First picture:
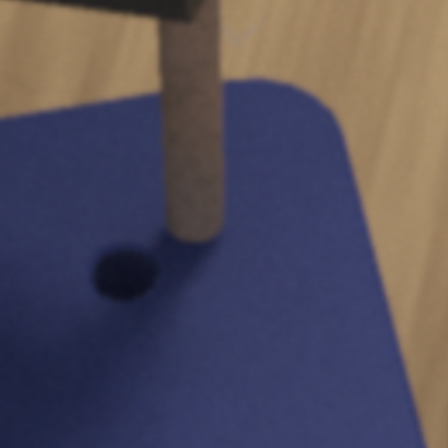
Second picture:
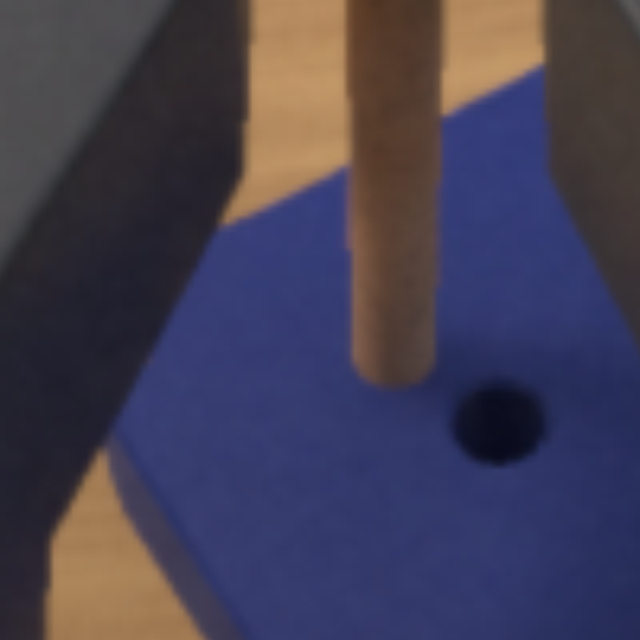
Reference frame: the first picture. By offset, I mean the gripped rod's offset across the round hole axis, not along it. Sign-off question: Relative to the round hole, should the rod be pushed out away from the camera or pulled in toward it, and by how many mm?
In toward the camera, 3.4 mm
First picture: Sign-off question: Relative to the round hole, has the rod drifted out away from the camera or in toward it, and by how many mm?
Out away from the camera, 3.4 mm
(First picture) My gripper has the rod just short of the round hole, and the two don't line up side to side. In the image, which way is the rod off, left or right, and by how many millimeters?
Right, 5.9 mm
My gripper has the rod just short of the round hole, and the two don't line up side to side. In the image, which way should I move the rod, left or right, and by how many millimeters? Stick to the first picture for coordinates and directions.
Left, 5.9 mm
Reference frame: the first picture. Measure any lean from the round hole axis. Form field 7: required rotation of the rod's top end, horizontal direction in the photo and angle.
Left, 2°
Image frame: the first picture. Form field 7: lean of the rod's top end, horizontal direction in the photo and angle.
Right, 2°
